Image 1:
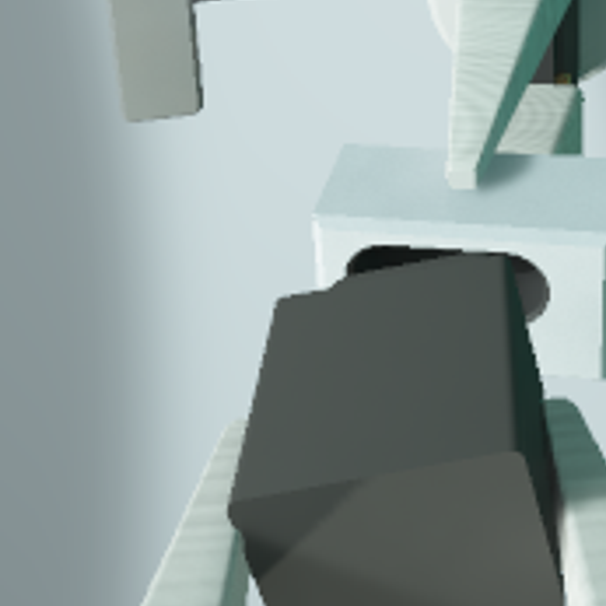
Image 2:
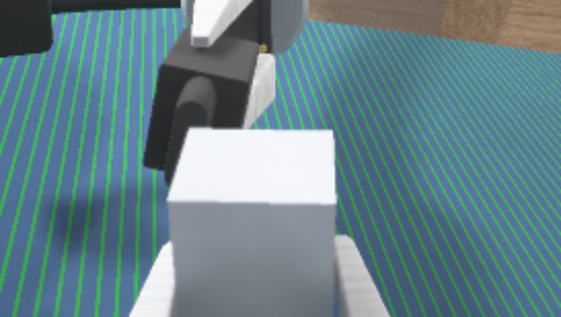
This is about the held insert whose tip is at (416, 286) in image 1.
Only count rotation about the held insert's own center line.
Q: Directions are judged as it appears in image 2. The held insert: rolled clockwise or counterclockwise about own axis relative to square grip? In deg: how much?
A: Clockwise, 12°

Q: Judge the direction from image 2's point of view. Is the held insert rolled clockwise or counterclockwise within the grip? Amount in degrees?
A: Clockwise, 12°
